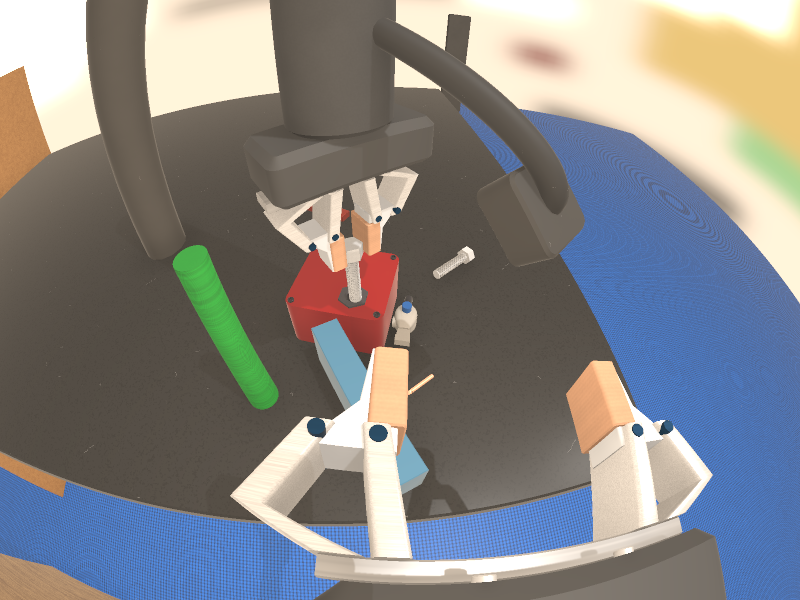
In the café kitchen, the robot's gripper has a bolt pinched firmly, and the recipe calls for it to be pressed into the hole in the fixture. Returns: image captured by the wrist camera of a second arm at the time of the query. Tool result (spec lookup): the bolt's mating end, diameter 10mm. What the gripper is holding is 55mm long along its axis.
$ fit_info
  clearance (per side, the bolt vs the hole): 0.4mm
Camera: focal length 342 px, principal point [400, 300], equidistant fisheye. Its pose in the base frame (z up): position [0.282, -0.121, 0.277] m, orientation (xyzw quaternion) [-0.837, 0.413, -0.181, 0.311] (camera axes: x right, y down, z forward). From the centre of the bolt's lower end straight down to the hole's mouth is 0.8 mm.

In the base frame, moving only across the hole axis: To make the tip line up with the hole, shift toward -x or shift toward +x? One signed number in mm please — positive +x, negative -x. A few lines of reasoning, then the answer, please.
Move to the right ≈ -1.8 mm, along [0.71, -0.71, 0.00]
Move away from the viewer ≈ 3.8 mm, along [0.71, 0.71, 0.00]
x: -1.8 × 0.71 + 3.8 × 0.71 = 1.4 mm
Answer: 1.4

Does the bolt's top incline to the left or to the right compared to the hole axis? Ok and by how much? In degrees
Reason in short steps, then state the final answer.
Tip at [355, 298]
50 mm back along its center line: [350, 249]
If it were straight, that would be at [352, 248]
The difference has a component of 1.9 px to the left
At about 1.48 px/mm, that's 1.9 / 1.48 = 1.3 mm
Its top leans asin(1.3 / 50) = 1° that way, so its tip points to the right
Answer: 1° left

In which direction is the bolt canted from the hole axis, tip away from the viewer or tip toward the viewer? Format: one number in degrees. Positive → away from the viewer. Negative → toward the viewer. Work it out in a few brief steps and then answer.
Tip at [355, 298]
50 mm back along its center line: [350, 249]
If it were straight, that would be at [352, 248]
The difference has a component of 0.7 px toward the viewer
At about 0.93 px/mm, that's 0.7 / 0.93 = 0.8 mm
Its top leans asin(0.8 / 50) = 1° that way, so its tip points away from the viewer
Answer: 1

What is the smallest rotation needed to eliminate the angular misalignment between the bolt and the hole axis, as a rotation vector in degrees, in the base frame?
[0, 2, 0]

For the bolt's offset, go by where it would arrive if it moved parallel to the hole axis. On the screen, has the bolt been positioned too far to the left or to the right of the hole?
It has been positioned too far to the right.

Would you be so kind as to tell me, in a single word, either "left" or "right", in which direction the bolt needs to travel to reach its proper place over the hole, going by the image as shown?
left

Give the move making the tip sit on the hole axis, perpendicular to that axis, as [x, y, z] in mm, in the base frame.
[1.4, 4.0, 0.0]

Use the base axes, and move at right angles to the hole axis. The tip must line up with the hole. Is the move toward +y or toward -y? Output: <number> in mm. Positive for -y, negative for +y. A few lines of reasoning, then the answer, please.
Move to the right ≈ -1.8 mm, along [0.71, -0.71, 0.00]
Move away from the viewer ≈ 3.8 mm, along [0.71, 0.71, 0.00]
y: -1.8 × -0.71 + 3.8 × 0.71 = 4.0 mm
Answer: -4.0

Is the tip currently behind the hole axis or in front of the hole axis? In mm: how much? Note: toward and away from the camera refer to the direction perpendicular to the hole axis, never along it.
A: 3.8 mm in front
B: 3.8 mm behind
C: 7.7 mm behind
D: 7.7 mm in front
A

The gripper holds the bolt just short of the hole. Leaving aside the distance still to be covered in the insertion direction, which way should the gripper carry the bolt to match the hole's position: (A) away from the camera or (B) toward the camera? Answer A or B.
A

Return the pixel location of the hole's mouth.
[353, 295]

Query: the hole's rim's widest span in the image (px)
14

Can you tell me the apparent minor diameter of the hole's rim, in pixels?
10

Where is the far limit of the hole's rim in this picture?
[352, 290]

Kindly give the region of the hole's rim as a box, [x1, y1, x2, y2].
[346, 290, 359, 300]

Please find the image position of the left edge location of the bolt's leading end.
[349, 298]

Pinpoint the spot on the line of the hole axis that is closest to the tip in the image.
[353, 294]

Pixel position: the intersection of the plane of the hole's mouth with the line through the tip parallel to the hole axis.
[355, 298]
